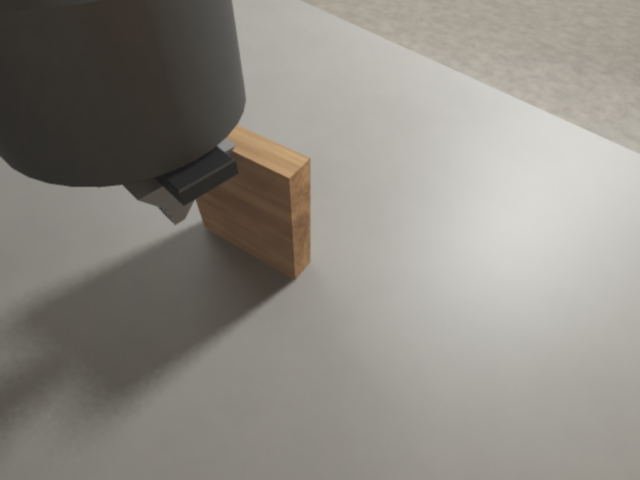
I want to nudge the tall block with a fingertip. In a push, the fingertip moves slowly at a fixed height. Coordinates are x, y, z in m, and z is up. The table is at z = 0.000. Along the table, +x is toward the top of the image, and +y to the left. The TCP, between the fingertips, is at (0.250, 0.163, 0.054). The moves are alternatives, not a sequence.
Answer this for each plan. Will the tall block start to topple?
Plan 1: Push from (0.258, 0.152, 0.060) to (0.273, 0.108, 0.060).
Yes
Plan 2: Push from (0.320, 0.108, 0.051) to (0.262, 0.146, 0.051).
Yes
